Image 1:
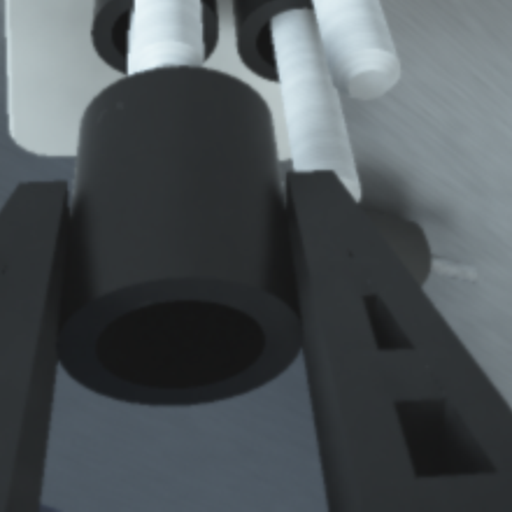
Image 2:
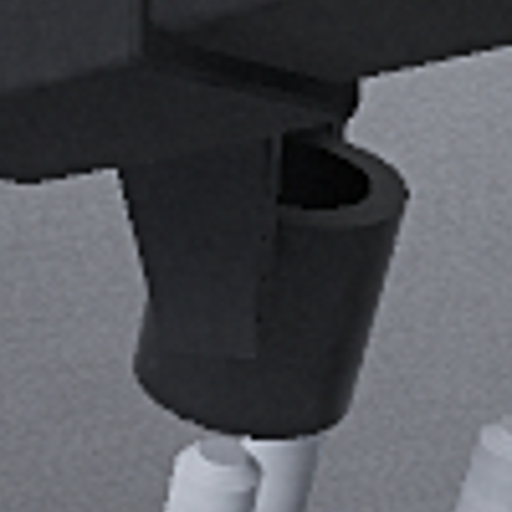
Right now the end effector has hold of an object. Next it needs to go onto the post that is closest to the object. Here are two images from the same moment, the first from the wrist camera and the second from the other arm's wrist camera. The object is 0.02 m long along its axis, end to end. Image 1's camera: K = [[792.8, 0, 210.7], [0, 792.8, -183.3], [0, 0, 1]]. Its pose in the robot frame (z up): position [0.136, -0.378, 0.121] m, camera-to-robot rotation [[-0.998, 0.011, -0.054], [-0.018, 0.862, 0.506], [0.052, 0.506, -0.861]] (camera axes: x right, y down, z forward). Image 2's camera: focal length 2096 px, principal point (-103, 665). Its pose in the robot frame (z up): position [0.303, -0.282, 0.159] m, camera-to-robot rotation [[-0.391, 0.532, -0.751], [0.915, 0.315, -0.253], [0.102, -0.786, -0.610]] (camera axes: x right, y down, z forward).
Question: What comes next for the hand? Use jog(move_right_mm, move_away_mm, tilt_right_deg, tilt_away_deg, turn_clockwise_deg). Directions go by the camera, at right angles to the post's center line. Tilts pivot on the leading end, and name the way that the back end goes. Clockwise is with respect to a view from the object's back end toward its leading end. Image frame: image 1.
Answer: jog(-0.9, 0.0, 0, 0, 0)
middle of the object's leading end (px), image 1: (177, 131)
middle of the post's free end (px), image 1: (168, 78)
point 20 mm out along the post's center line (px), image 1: (169, 256)
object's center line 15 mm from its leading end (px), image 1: (179, 278)
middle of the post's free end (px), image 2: (223, 451)
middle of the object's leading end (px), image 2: (241, 383)
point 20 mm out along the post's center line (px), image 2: (268, 255)
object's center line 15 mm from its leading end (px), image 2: (277, 232)
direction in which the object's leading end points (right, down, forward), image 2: [-0.11, 0.78, 0.61]
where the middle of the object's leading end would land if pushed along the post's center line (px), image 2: (226, 447)
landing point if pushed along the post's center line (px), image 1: (176, 78)
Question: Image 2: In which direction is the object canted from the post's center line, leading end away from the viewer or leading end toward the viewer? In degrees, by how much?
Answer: 0 degrees
